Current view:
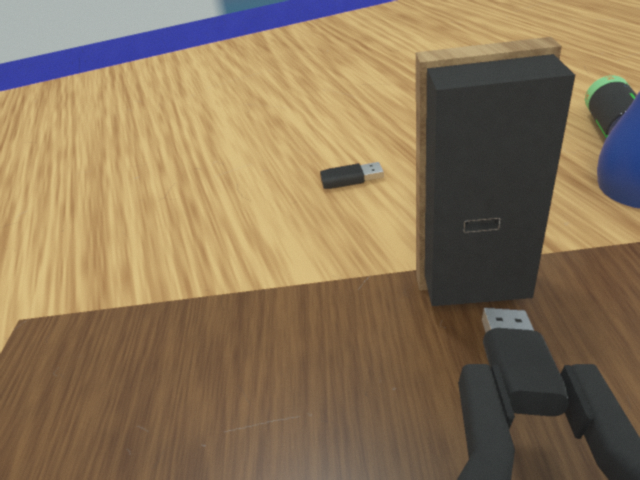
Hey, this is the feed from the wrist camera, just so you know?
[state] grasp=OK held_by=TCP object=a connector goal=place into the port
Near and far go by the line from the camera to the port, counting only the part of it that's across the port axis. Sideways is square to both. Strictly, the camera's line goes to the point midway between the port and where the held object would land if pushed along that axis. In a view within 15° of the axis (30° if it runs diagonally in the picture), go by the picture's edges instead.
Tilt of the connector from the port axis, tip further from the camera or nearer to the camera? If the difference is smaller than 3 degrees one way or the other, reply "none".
Further
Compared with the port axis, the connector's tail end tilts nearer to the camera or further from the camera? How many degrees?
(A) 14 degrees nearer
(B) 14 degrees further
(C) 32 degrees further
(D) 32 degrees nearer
A
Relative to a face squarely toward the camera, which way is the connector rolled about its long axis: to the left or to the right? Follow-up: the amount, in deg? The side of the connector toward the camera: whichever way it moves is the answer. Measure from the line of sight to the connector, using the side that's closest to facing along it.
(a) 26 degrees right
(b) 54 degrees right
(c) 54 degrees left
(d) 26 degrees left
a
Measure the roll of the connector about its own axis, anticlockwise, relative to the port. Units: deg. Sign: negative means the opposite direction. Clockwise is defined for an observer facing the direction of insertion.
-7
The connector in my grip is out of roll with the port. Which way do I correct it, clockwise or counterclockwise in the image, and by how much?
Counterclockwise, by 7°.
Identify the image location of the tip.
[503, 315]
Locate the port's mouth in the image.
[481, 225]
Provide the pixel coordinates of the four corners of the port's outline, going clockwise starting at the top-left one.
[465, 221], [499, 218], [498, 228], [464, 231]
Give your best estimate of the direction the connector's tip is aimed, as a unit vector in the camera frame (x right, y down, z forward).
[0.11, -0.43, 0.90]
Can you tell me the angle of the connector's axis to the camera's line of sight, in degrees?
36 degrees
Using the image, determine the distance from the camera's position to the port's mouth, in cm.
19.7 cm
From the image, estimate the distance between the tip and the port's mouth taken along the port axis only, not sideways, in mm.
44 mm
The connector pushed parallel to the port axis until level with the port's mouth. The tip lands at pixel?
[469, 226]
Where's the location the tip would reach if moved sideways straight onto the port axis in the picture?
[518, 314]
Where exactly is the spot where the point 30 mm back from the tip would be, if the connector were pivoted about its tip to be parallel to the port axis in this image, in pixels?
[536, 402]
